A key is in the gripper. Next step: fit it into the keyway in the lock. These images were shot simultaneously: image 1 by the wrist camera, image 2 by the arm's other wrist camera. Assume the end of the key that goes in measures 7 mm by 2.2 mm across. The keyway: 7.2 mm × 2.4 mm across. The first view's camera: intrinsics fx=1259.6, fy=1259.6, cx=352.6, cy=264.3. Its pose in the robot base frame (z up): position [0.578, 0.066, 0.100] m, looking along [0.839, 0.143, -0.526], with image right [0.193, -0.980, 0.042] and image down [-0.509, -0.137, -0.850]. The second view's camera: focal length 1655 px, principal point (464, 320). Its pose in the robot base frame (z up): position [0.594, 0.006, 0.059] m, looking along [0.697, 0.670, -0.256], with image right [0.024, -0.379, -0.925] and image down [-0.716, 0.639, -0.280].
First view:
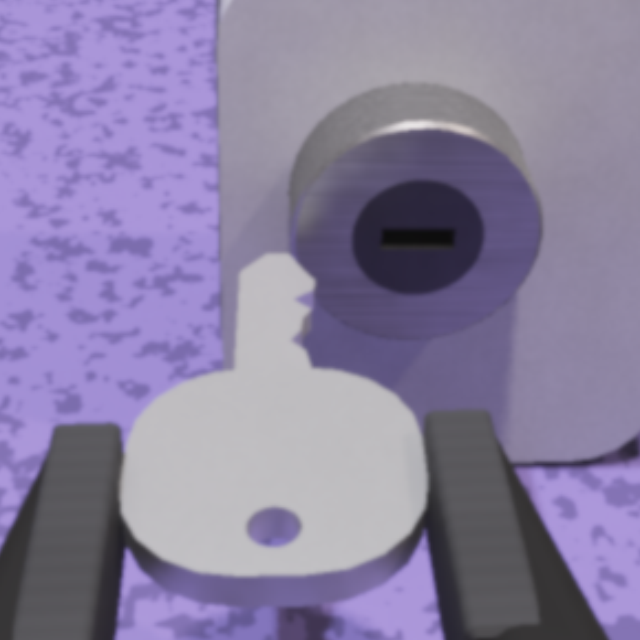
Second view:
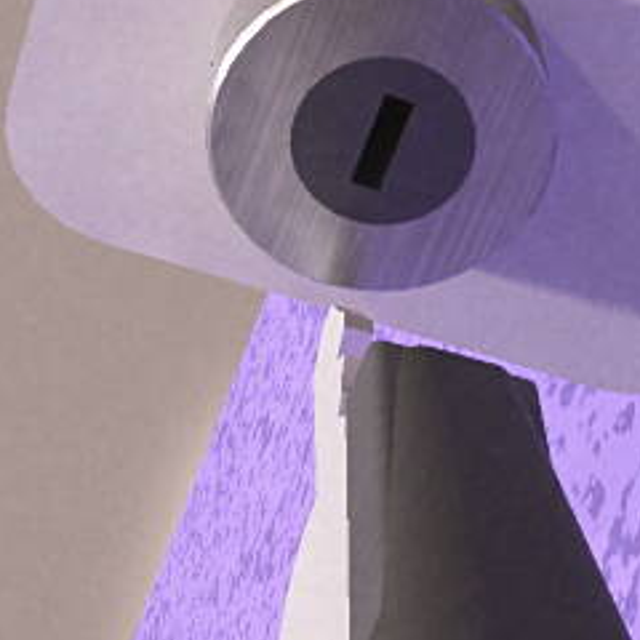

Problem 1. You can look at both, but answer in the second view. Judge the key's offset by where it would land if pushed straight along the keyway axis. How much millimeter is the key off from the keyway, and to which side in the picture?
4 mm to the left
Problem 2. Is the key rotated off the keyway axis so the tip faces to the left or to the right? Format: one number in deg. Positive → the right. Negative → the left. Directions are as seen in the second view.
-1
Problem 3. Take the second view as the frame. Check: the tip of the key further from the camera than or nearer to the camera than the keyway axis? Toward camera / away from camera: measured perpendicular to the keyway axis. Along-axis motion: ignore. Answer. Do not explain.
Further
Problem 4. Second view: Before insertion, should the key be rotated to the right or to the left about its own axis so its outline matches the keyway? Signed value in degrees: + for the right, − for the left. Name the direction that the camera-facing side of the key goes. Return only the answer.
2
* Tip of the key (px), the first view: (278, 263)
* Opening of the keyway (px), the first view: (418, 238)
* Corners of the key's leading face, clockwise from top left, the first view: (266, 254), (288, 253), (289, 272), (267, 272)
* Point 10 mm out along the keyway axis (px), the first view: (430, 295)
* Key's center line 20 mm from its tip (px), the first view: (276, 396)
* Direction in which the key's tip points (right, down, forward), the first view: [-0.04, -0.55, 0.83]
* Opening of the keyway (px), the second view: (383, 143)
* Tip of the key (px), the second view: (341, 319)
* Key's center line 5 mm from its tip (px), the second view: (343, 359)
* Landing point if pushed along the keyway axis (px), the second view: (341, 307)
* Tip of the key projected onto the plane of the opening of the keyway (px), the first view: (277, 253)
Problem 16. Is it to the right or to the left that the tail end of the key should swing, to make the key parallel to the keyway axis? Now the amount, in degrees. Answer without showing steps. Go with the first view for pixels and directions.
1° right
